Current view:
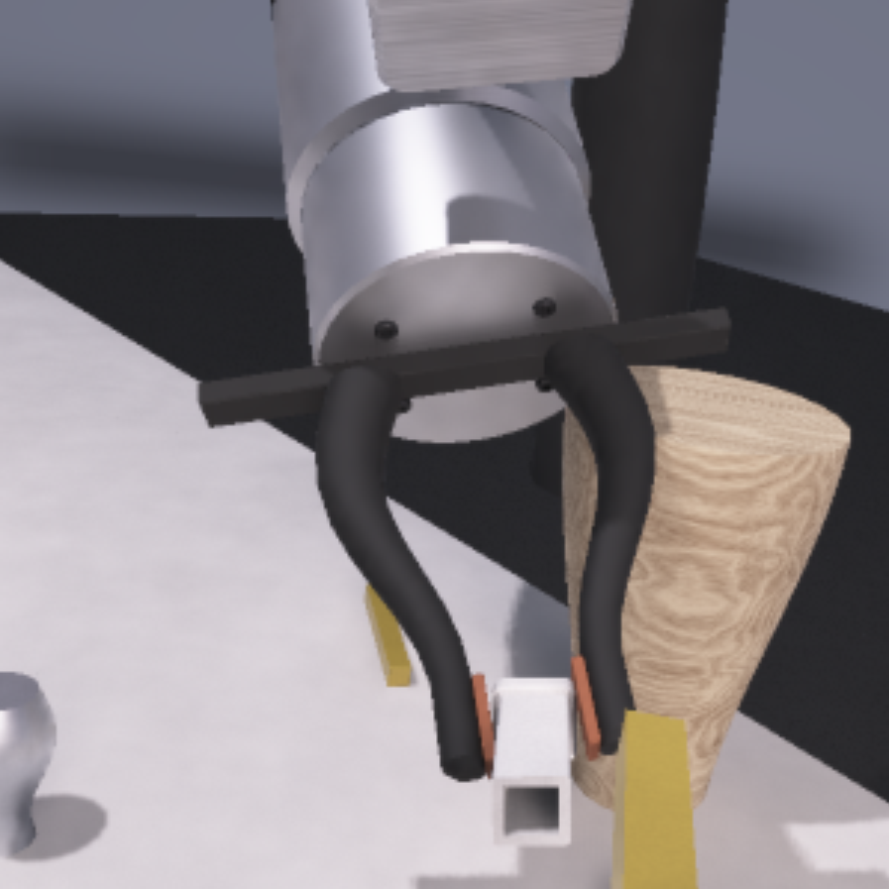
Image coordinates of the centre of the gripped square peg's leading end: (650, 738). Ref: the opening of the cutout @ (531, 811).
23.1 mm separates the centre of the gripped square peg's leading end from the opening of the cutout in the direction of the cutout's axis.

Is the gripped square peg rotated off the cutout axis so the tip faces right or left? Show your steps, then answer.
Tip at (650, 738)
20 mm back along its center line: (651, 827)
If it were straight, that would be at (663, 821)
The difference has a component of 11.9 px left
At about 8.27 px/mm, that's 11.9 / 8.27 = 1.4 mm
Its tail end leans asin(1.4 / 20) = 4° that way, so its tip points right
Answer: Right
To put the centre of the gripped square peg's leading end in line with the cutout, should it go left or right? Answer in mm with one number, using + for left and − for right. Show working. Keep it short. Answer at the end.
Tip at (650, 738), cutout at (531, 811)
Gap along the axis ≈ 23.1 mm
Pushed straight in, it lands at (638, 665)
Its miss has a component of 113.8 px right
Scale that way ≈ 6.26 px/mm
Offset = 113.8 / 6.26 = 18.2 mm
Answer: +18.2
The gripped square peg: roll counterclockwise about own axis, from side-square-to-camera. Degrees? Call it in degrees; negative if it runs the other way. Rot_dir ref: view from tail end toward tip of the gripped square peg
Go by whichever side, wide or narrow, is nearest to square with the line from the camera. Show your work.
Across its tip, its midline runs from (624, 734) to (675, 743)
Square to the camera, that would run from (624, 738) to (676, 738)
So it's rolled about 12° clockwise
Answer: -12
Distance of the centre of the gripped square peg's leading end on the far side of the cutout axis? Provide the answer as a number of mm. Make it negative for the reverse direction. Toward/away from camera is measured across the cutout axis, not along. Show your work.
Tip at (650, 738), cutout at (531, 811)
Gap along the axis ≈ 23.1 mm
Pushed straight in, it lands at (638, 665)
Its miss has a component of 140.7 px to the near side
Scale that way ≈ 5.63 px/mm
Offset = 140.7 / 5.63 = 25.0 mm
Answer: -25.0
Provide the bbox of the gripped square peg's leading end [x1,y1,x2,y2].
[619, 711, 680, 765]
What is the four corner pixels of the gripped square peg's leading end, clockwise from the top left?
(629, 711), (680, 720), (670, 765), (619, 756)
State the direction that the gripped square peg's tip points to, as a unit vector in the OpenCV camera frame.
[0.05, -0.30, 0.95]
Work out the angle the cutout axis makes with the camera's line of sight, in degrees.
32°
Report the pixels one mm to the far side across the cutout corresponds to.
5.4
